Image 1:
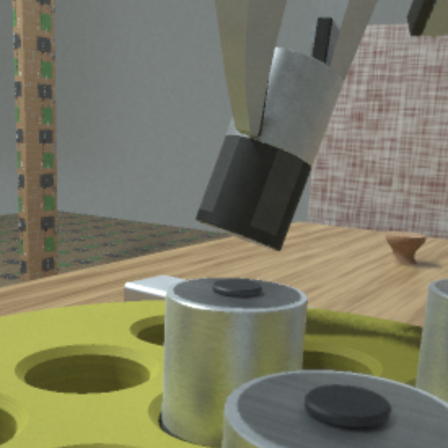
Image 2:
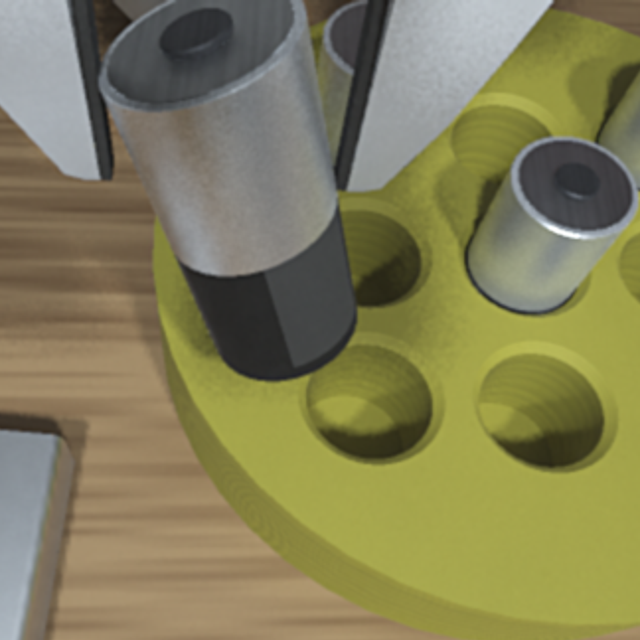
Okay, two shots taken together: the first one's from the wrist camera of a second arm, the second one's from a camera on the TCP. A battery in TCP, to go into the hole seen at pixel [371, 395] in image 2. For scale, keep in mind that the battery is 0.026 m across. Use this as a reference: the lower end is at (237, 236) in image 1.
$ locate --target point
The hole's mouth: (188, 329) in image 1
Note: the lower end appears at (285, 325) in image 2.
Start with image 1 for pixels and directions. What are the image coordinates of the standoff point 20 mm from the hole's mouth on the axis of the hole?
(191, 256)
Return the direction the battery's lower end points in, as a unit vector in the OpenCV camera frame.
[-0.35, 0.93, 0.07]
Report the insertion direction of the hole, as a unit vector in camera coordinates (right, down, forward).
[-0.05, 0.97, 0.25]
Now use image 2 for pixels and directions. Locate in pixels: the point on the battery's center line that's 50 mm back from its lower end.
(197, 39)
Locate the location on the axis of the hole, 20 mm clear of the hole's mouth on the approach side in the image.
(395, 345)
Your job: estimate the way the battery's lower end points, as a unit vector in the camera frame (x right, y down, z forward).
[0.25, 0.50, 0.83]
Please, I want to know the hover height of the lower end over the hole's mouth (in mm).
23.3 mm
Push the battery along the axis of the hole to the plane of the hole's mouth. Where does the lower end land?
(273, 387)
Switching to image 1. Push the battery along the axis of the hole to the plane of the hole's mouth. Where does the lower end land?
(233, 315)
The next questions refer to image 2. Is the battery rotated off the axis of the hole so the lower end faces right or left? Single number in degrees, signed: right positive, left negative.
20.0
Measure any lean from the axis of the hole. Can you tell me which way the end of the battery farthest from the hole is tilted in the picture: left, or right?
Left
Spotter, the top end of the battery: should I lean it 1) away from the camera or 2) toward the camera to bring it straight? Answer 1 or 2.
2
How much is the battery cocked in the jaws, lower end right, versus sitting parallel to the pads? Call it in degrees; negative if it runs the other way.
17.8
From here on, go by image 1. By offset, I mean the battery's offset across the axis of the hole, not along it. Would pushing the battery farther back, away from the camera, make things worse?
Yes
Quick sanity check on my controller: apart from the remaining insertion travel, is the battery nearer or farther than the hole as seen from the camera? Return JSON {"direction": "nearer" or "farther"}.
{"direction": "farther"}
